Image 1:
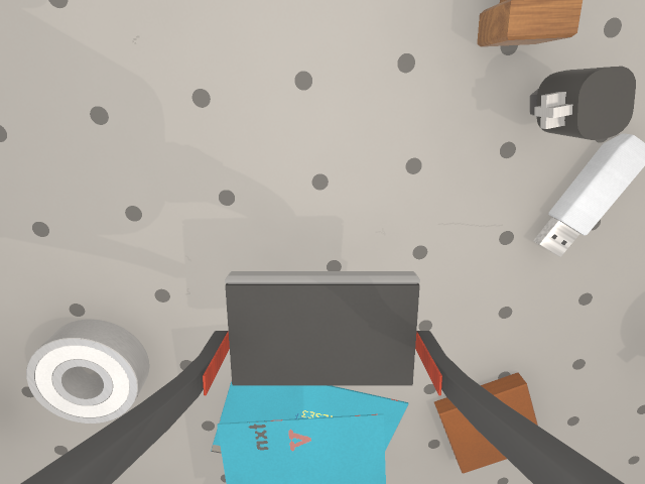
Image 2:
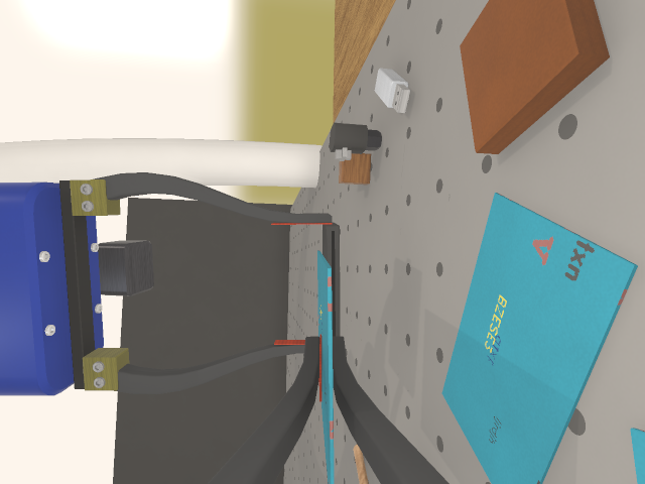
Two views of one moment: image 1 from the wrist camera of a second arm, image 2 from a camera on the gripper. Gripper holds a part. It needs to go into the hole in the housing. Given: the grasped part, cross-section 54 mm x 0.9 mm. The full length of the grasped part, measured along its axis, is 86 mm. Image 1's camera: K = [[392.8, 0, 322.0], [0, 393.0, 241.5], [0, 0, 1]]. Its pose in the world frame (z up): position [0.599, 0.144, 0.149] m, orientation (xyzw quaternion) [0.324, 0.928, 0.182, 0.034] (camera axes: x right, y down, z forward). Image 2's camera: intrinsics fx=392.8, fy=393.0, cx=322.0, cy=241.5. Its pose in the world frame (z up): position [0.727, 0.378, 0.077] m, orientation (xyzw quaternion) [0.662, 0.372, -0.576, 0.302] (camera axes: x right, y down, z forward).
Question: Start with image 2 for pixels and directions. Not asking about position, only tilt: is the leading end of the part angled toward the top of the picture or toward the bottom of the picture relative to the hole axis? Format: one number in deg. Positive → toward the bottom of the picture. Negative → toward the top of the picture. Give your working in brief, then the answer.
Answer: Leading end at (319, 312)
50 mm back along its center line: (324, 345)
If it were straight, that would be at (326, 356)
The difference has a component of 10.9 px toward the top of the picture
At about 3.19 px/mm, that's 10.9 / 3.19 = 3.4 mm
Its tail end leans asin(3.4 / 50) = 4° that way, so its leading end points toward the bottom of the picture
Answer: 4
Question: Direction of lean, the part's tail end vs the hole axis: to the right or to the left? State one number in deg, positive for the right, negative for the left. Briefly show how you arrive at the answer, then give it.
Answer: Leading end at (319, 312)
50 mm back along its center line: (324, 345)
If it were straight, that would be at (326, 356)
The difference has a component of 2.1 px to the left
At about 3.28 px/mm, that's 2.1 / 3.28 = 0.6 mm
Its tail end leans asin(0.6 / 50) = 1° that way, so its leading end points to the right
Answer: -1
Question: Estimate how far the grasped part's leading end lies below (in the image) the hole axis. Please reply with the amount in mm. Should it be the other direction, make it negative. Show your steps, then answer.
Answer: Leading end at (319, 312), hole at (333, 290)
Gap along the axis ≈ 9.3 mm
Pushed straight in, it lands at (318, 306)
Its miss has a component of 15.9 px toward the bottom of the picture
Scale that way ≈ 2.16 px/mm
Offset = 15.9 / 2.16 = 7.4 mm
Answer: 7.4
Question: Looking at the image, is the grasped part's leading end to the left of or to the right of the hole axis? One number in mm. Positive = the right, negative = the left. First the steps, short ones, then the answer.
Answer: Leading end at (319, 312), hole at (333, 290)
Gap along the axis ≈ 9.3 mm
Pushed straight in, it lands at (318, 306)
Its miss has a component of 15.2 px to the left
Scale that way ≈ 2.2 px/mm
Offset = 15.2 / 2.2 = 6.9 mm
Answer: -6.9
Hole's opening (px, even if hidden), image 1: (322, 381)
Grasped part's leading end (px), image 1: (300, 419)
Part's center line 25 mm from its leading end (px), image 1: (306, 481)
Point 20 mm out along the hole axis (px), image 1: (322, 431)
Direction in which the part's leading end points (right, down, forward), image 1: [-0.07, -0.97, -0.25]
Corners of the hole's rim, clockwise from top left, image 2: (331, 232), (334, 232), (335, 347), (332, 347)
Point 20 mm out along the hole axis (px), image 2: (337, 301)
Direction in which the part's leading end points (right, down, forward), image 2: [-0.04, -0.03, 1.00]
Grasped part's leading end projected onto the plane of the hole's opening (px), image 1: (299, 394)
